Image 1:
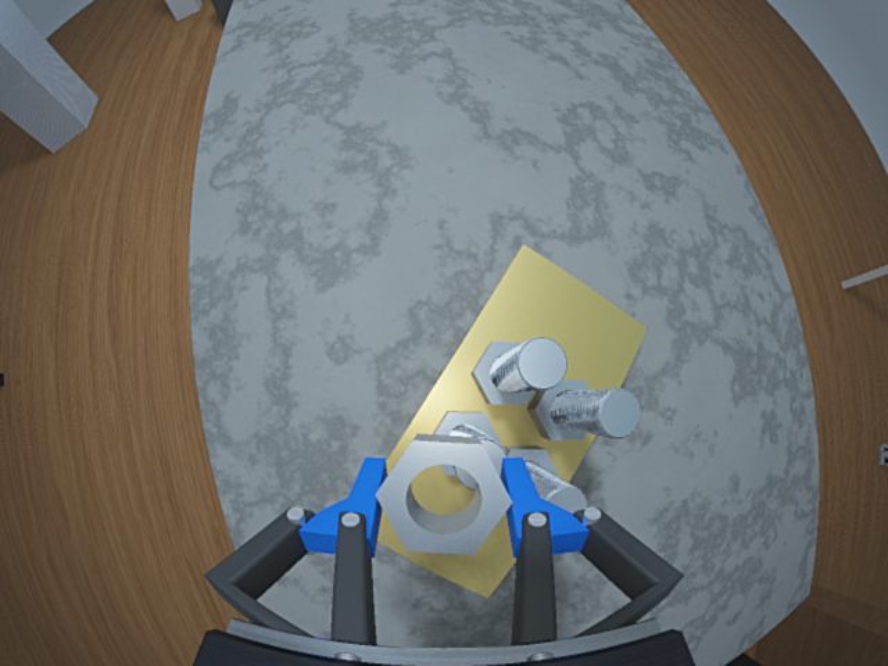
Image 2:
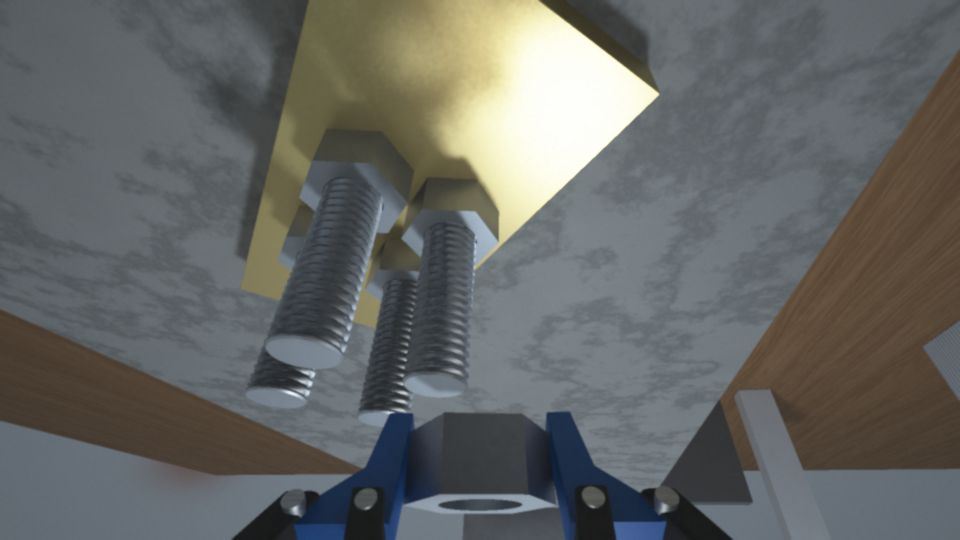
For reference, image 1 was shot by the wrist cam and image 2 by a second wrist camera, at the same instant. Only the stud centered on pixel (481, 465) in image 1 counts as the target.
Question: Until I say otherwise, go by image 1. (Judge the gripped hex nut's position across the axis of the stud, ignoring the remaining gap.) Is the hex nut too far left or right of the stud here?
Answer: left

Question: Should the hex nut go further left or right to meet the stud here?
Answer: right

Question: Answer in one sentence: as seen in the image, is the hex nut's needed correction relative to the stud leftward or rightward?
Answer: Its needed correction is rightward.

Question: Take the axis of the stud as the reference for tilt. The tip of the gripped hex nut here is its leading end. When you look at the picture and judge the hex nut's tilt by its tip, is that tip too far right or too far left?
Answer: The tip is too far right.

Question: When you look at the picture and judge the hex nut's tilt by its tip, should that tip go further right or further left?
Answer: The tip should go further left.

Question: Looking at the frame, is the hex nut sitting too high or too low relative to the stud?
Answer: Too low
